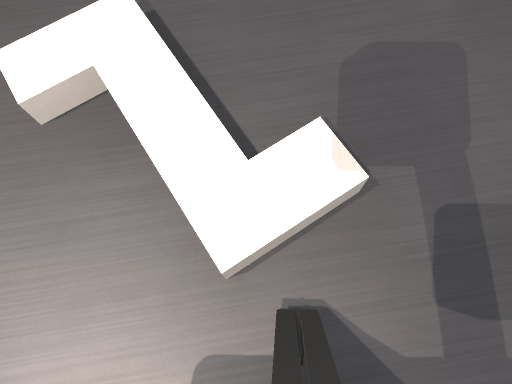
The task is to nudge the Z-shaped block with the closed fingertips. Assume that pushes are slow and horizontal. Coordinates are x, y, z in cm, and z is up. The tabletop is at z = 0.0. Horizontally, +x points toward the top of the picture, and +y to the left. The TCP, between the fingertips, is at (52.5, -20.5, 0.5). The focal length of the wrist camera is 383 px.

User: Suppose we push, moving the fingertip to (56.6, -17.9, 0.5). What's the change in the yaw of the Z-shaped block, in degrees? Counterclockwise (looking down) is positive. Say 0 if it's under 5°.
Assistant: 0

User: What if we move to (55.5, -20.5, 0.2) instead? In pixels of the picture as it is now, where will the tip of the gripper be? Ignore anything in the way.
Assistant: (292, 225)

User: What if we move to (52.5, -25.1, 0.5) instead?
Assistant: (440, 314)
